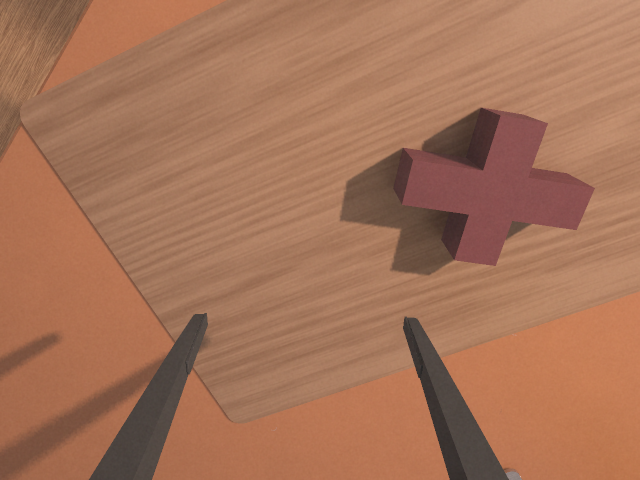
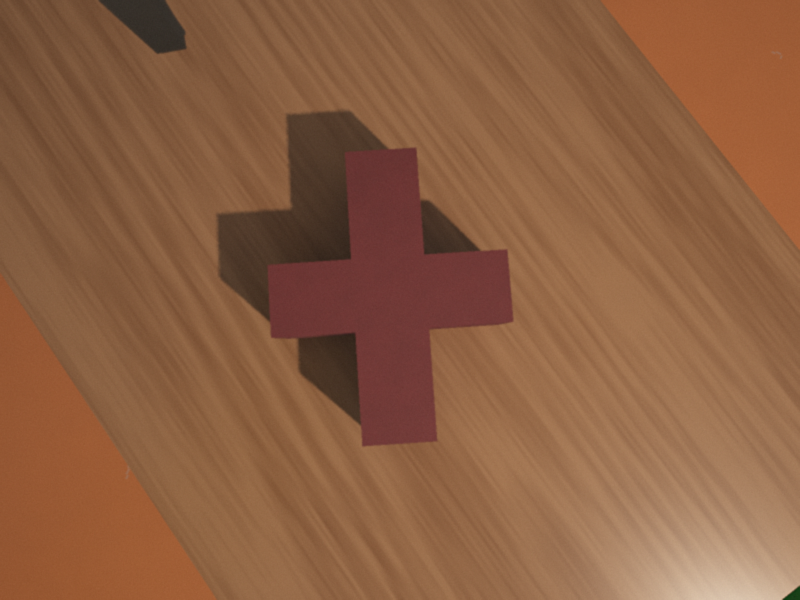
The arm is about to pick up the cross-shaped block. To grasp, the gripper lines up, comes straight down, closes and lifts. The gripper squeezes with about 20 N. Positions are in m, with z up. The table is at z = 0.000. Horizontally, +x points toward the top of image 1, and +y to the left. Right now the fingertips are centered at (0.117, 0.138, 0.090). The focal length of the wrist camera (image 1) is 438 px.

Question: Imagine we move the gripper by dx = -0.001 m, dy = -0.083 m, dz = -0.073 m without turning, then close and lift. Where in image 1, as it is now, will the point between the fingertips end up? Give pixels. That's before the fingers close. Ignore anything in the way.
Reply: (453, 245)

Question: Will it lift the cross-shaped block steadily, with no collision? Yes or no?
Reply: Yes

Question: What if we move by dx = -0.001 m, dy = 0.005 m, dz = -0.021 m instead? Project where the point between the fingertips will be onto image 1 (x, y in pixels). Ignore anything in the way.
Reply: (296, 295)

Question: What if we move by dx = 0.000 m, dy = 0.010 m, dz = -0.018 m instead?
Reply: (285, 297)

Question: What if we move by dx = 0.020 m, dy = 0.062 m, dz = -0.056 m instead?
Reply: (185, 224)
